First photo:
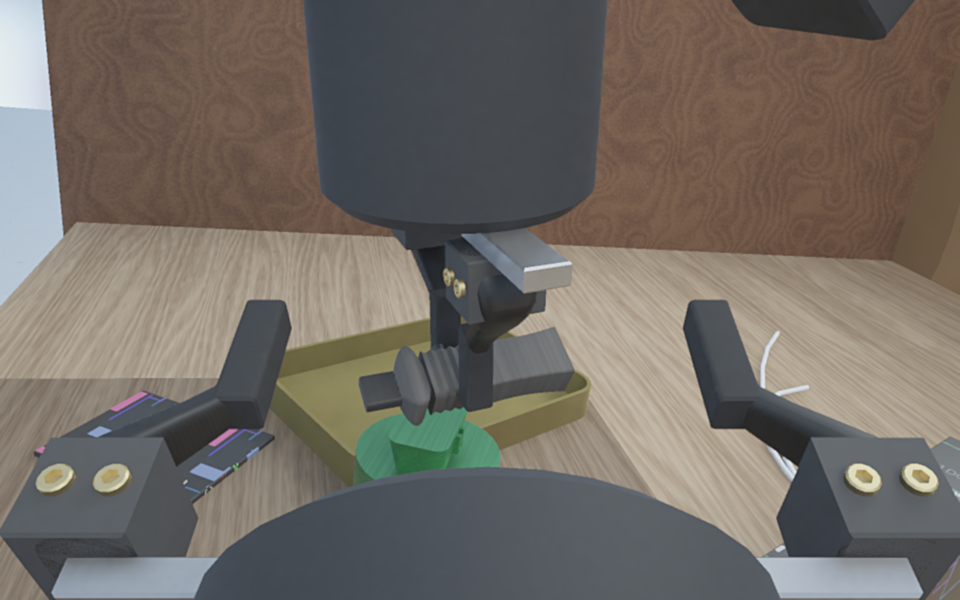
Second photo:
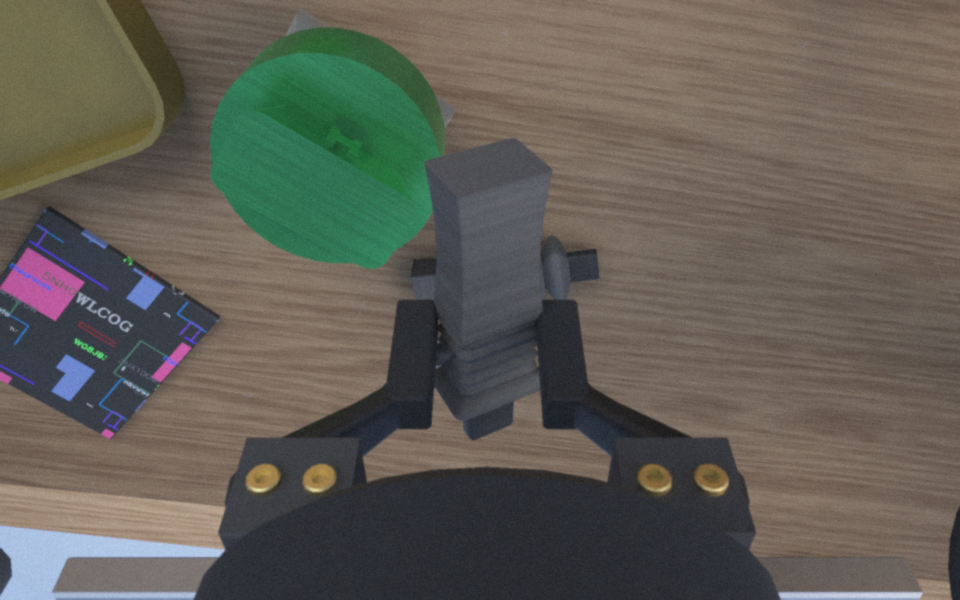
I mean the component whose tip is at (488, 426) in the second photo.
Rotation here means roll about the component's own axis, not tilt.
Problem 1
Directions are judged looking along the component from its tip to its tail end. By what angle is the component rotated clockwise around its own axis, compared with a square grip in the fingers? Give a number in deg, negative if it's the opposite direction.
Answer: 28.1
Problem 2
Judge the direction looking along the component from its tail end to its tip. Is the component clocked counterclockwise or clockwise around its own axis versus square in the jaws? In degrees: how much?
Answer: 28.1° counterclockwise
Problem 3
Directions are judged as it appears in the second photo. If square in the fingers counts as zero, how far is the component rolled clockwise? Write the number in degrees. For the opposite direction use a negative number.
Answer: -28.1
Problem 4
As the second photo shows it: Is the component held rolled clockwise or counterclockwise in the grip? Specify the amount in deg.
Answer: 28.1° counterclockwise
